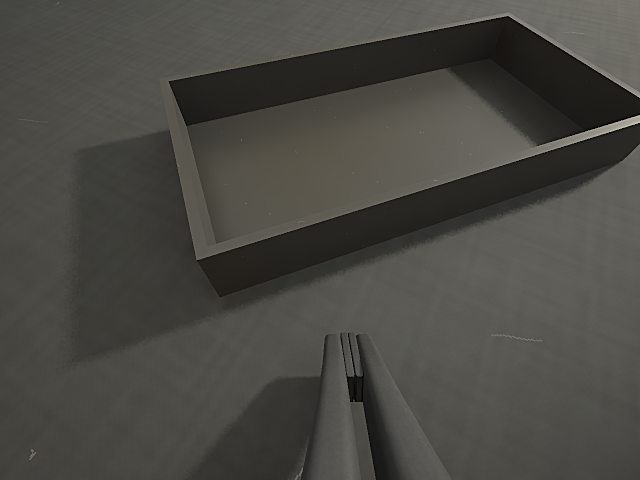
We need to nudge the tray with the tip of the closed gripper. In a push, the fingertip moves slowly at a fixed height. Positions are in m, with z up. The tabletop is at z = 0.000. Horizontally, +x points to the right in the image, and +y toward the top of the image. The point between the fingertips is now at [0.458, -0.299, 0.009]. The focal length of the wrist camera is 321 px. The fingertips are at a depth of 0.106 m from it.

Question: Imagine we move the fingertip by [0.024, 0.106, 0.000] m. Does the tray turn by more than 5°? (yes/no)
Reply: yes

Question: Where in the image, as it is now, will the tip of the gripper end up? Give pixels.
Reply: [384, 136]

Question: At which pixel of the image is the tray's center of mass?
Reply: [396, 130]

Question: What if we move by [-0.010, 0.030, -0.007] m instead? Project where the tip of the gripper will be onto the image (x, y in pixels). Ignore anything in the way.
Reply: [316, 273]

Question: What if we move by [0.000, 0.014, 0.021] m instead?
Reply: [350, 278]

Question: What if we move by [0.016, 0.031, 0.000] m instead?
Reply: [386, 263]

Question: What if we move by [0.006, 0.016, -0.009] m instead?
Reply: [358, 307]
